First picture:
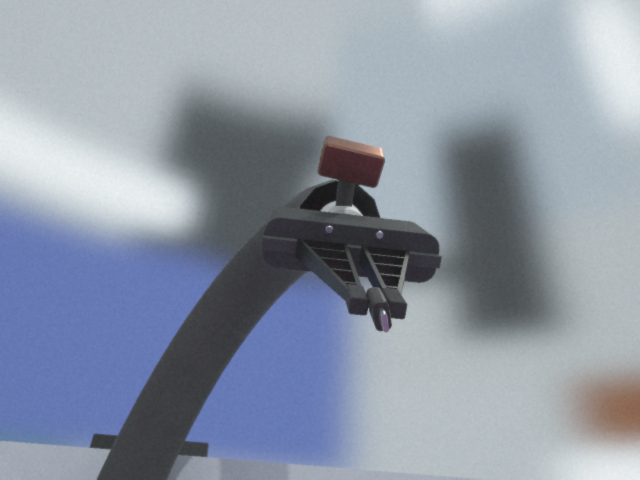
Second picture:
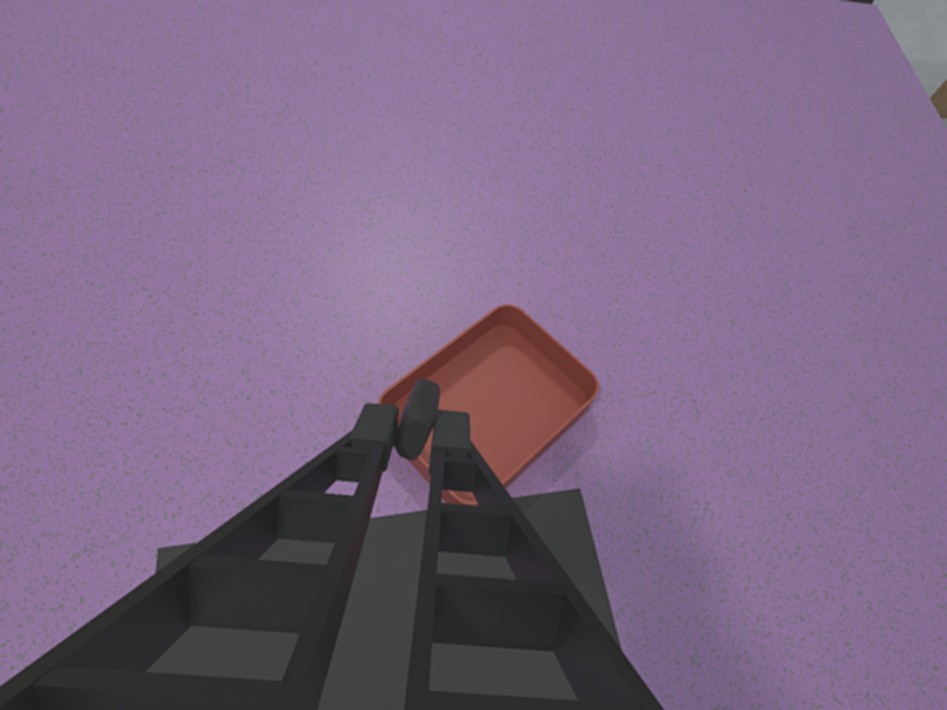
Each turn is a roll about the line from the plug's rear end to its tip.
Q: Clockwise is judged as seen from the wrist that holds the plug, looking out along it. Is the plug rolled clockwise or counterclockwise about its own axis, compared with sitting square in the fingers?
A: Clockwise
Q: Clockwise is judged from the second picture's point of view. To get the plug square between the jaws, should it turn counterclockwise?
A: Yes
